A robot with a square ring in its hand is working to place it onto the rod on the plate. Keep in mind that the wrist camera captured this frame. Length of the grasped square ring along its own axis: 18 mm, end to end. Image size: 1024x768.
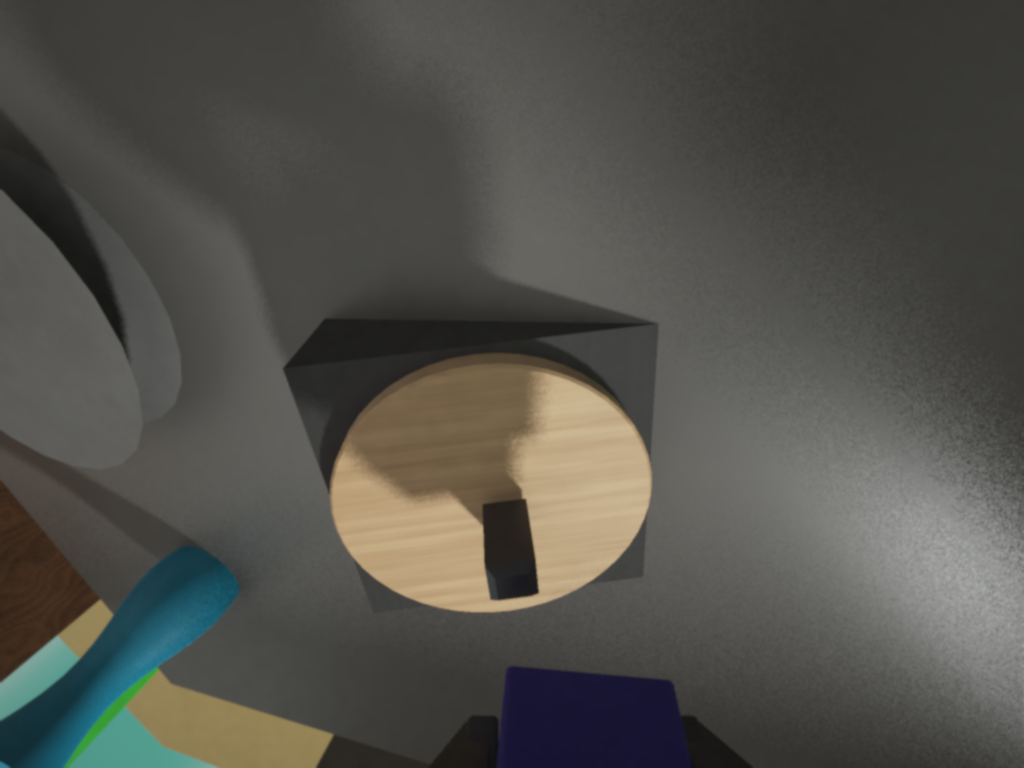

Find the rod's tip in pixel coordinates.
[513, 587]
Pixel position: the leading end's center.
[582, 717]
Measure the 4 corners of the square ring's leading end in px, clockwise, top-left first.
[505, 664], [674, 679], [650, 763], [506, 749]
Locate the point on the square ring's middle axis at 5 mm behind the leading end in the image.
[584, 746]
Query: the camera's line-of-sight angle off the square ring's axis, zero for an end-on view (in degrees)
64°
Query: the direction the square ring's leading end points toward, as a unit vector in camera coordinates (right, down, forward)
[0.09, -0.46, 0.88]
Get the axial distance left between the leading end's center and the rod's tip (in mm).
21.6 mm
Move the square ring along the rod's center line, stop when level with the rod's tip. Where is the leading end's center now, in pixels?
[563, 618]
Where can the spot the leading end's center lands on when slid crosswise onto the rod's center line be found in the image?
[522, 687]
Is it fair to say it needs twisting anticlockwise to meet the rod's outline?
Yes
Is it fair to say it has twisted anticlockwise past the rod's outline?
No
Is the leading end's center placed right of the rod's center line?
Yes
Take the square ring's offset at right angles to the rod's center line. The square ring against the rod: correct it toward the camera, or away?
toward the camera
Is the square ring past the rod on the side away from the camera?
Yes
